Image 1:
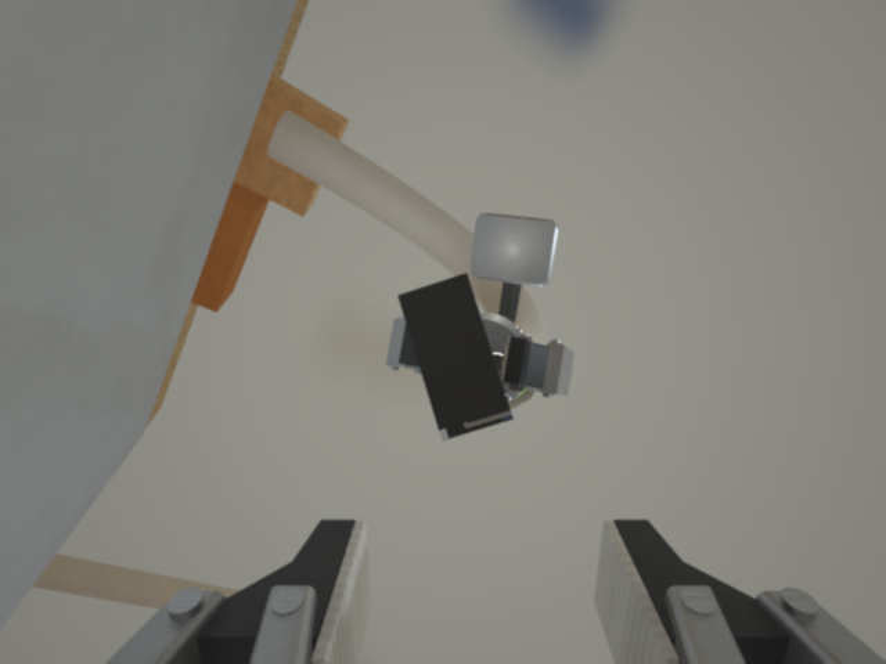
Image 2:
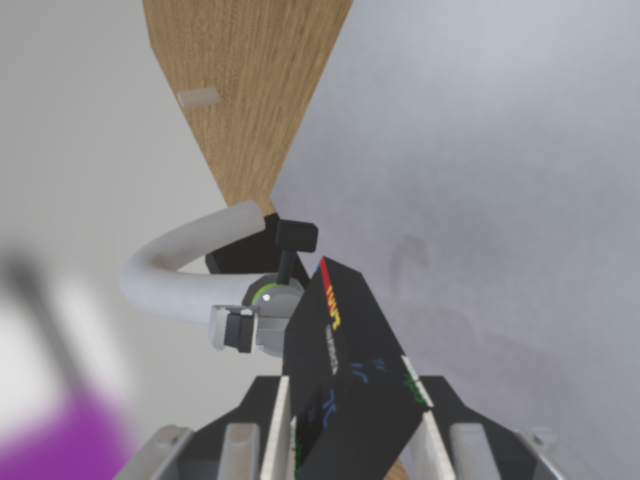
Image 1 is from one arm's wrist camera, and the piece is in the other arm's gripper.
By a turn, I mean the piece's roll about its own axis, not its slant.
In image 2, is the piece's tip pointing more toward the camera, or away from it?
Away

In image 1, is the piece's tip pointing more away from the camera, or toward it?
Toward

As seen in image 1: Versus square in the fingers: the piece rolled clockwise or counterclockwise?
Counterclockwise

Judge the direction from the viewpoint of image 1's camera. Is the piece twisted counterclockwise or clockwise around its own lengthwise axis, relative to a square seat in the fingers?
Counterclockwise
